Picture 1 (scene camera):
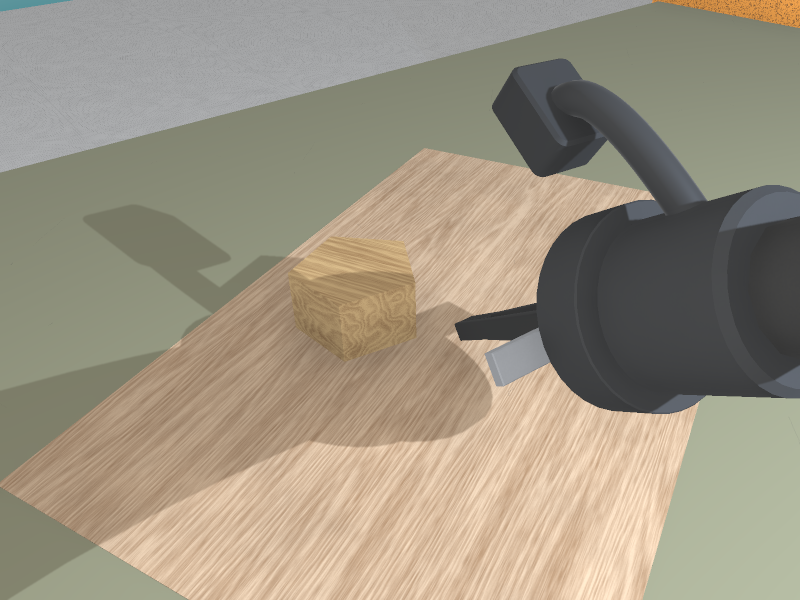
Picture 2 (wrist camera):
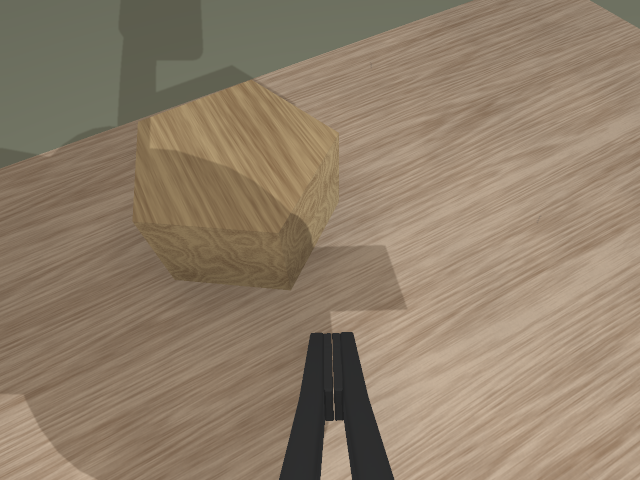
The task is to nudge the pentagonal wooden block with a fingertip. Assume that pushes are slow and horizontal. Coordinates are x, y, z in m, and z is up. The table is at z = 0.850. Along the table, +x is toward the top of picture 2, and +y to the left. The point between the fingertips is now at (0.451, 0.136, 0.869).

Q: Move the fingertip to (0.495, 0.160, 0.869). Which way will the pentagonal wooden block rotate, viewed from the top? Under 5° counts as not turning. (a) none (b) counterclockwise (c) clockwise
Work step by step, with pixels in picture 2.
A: The push goes from (332, 346) to (266, 232).
In picture 2, it goes mostly up.
The center of mass is at (239, 188).
The push's line passes through the center of mass.
Pushing up, through the center of mass, slides it with almost no turn.
Answer: a
